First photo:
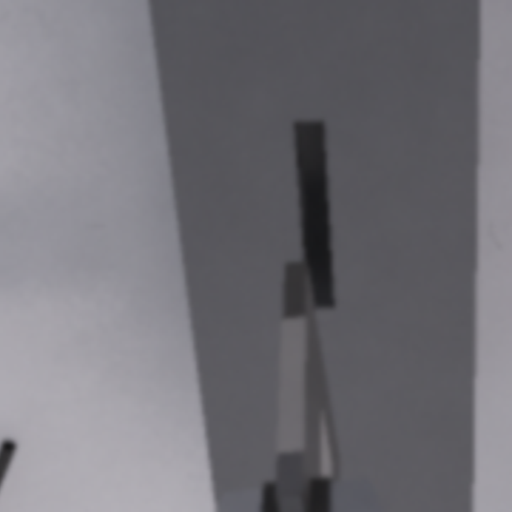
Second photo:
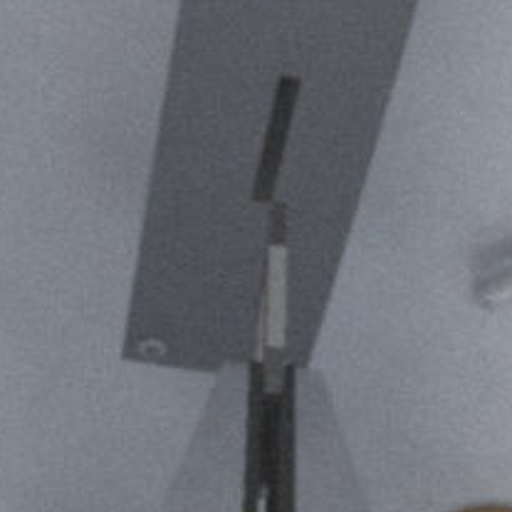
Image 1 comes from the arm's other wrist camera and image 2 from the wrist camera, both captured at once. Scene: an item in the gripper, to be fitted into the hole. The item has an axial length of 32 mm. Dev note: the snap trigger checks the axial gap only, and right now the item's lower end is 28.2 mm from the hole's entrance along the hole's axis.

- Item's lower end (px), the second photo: (270, 265)
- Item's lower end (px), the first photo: (313, 361)
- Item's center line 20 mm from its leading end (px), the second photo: (266, 370)
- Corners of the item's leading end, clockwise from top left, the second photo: (271, 199), (287, 201), (268, 325), (254, 324)
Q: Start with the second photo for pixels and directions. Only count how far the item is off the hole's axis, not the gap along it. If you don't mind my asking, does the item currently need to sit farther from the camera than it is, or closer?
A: closer
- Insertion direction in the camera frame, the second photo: [0.01, -0.45, 0.89]
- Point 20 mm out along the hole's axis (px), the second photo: (272, 223)
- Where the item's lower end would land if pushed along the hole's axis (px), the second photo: (274, 146)
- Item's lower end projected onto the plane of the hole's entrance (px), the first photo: (314, 212)
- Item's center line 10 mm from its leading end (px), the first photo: (312, 427)
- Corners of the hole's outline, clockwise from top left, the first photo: (293, 121), (324, 120), (335, 308), (306, 309)
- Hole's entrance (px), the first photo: (315, 219)
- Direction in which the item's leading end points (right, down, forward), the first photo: [0.03, -0.58, 0.81]
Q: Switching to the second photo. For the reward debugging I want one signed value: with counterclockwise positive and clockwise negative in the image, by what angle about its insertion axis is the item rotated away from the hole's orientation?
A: 5°
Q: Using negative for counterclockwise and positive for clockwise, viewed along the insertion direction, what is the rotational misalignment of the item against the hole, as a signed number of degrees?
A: -5°
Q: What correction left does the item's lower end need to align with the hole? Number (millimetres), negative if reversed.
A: -0.1
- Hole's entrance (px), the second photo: (275, 141)
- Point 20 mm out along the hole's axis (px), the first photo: (314, 320)
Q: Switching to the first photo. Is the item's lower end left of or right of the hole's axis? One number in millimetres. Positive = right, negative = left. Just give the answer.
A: -0.1
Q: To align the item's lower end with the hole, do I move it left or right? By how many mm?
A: 0.1 mm right
